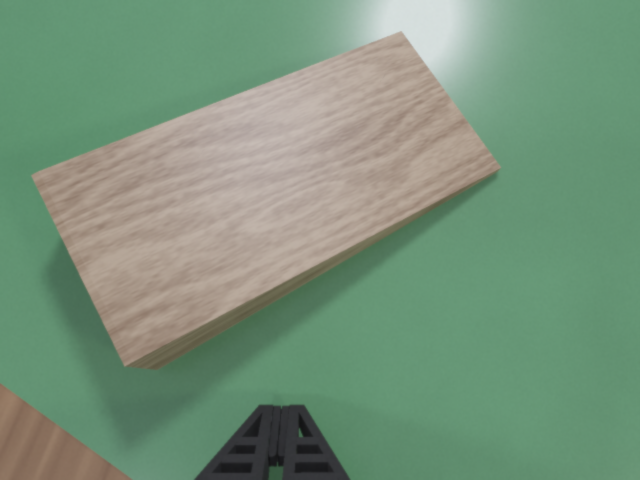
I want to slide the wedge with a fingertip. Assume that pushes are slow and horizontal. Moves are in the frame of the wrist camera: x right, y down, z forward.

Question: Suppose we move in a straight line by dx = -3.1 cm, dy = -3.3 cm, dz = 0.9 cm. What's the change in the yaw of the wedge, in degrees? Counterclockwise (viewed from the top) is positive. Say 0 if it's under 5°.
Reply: -18

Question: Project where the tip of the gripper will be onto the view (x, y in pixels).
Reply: [169, 279]
